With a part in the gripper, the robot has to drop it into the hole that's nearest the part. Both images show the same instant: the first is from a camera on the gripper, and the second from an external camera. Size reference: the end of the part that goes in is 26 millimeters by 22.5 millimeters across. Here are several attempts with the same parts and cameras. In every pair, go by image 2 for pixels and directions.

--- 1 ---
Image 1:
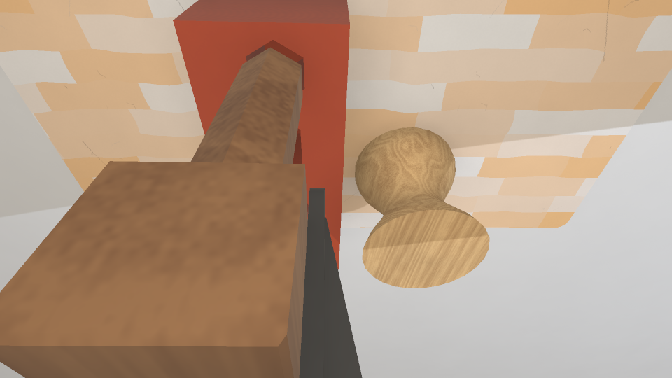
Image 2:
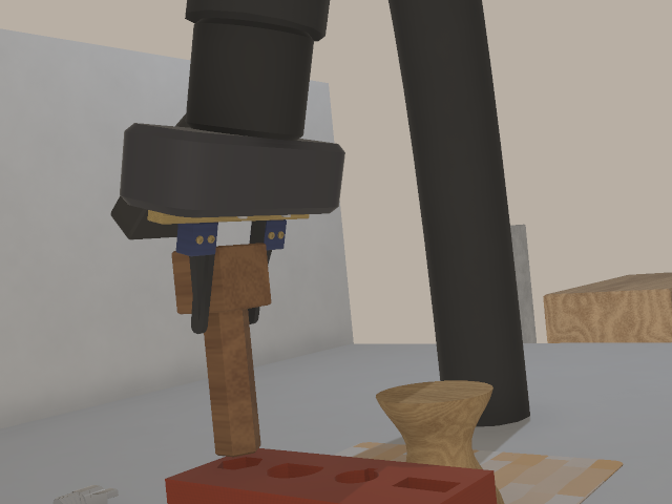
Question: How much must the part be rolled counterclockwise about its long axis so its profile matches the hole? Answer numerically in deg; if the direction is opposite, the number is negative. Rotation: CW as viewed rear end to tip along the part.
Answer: 0

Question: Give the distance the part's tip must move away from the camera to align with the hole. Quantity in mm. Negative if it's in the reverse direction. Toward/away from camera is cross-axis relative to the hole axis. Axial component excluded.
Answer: 0.0
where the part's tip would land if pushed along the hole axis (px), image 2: [239, 463]
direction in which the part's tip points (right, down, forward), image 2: [0.10, 1.00, 0.01]

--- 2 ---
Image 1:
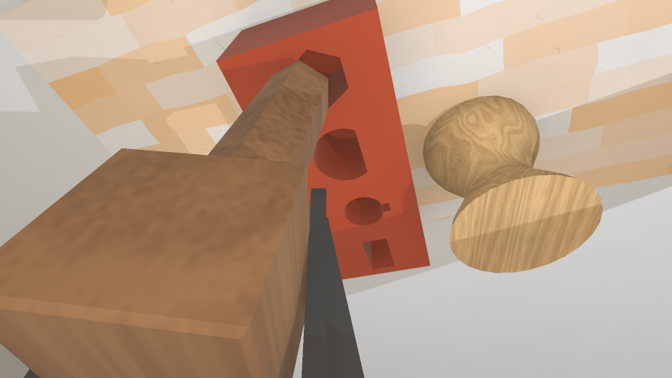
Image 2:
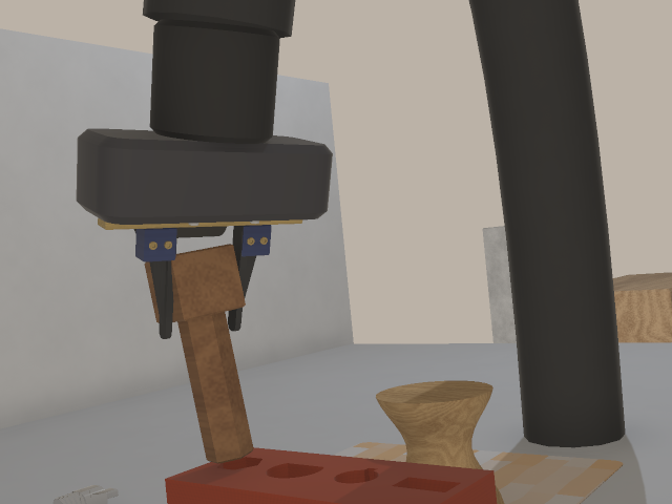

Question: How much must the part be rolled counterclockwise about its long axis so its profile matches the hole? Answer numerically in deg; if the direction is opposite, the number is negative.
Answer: +18

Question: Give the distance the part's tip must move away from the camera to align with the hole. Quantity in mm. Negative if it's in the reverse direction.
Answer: +5.0
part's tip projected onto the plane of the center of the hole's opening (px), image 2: [231, 466]
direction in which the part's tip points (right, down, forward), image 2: [0.20, 0.98, 0.02]

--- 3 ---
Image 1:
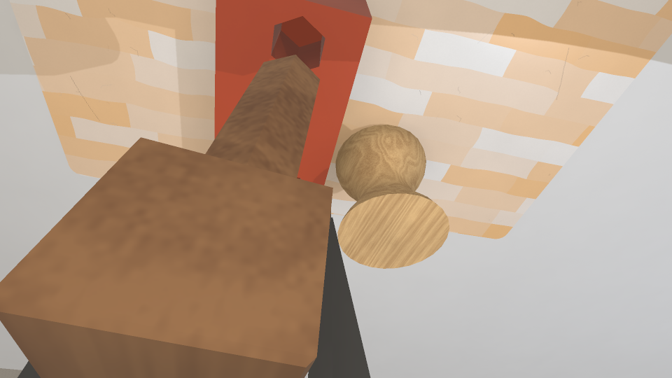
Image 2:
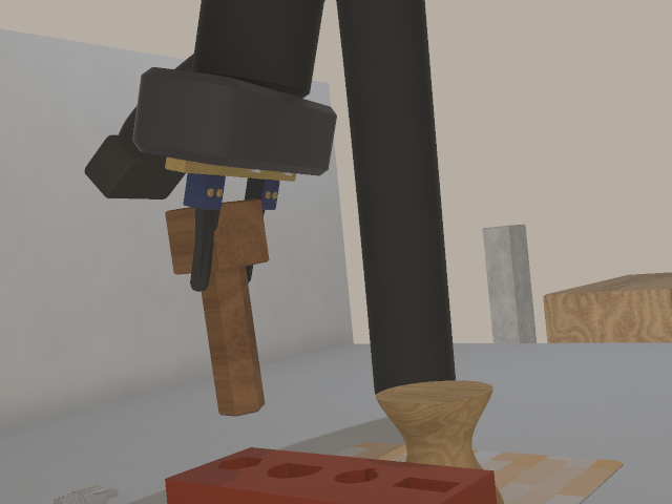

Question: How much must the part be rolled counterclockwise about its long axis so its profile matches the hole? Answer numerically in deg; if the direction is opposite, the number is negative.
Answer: +3

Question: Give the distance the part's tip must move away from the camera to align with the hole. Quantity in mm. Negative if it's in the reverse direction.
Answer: +4.2
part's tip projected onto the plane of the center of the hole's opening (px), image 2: [247, 464]
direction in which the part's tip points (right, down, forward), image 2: [0.13, 0.99, 0.06]
